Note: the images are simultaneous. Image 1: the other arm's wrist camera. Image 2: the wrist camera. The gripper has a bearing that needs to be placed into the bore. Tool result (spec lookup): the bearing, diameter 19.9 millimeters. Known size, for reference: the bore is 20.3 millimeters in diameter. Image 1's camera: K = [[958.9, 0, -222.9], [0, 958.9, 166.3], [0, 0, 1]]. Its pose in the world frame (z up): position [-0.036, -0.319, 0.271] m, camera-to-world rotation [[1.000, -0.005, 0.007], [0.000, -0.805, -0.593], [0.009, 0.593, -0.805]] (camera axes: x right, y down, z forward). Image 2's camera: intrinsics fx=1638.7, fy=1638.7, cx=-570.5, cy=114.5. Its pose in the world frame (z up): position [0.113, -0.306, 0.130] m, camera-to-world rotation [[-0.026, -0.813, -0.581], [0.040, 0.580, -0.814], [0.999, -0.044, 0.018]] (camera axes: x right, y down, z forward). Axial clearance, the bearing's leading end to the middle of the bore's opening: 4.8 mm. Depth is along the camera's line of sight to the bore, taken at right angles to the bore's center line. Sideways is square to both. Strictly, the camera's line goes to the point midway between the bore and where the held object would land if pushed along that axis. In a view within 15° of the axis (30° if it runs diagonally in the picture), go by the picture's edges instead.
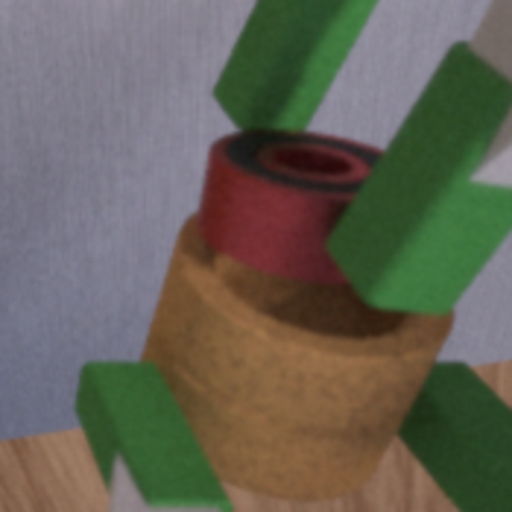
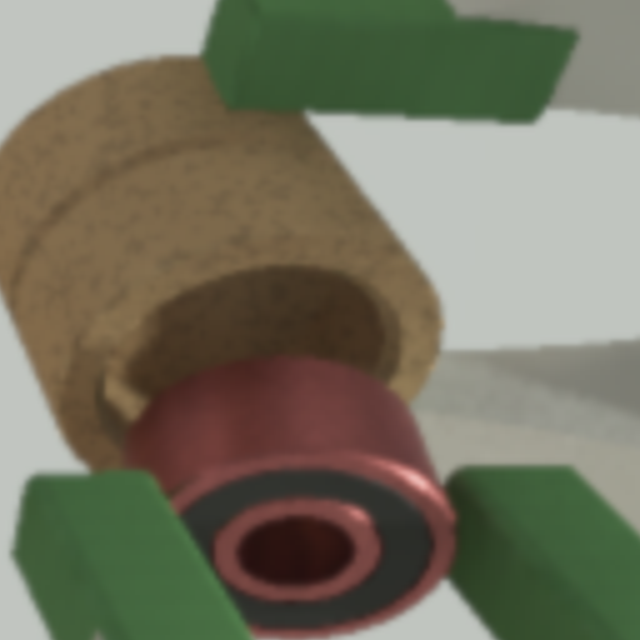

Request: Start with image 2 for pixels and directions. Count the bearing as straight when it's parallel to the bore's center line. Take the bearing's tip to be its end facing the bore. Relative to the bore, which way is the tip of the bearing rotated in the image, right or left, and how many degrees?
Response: Right, 10 degrees
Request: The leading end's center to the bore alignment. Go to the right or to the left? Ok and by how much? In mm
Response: 1.5 mm right
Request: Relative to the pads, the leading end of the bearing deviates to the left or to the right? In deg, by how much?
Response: 12 deg right
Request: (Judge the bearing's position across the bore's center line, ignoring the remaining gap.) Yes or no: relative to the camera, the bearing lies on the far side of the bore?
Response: Yes
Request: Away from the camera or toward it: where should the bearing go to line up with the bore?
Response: Toward it
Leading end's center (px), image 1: (294,238)
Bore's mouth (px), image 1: (310,268)
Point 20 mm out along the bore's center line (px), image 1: (373,115)
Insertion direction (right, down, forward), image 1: [0.00, 0.82, 0.57]
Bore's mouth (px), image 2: (247,376)
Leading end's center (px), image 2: (268,455)
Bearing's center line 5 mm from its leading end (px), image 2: (282,507)
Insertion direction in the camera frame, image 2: [-0.01, -0.58, 0.81]
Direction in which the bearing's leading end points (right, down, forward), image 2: [0.20, -0.58, 0.79]
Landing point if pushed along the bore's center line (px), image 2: (241,408)
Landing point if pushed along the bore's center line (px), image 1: (281,271)
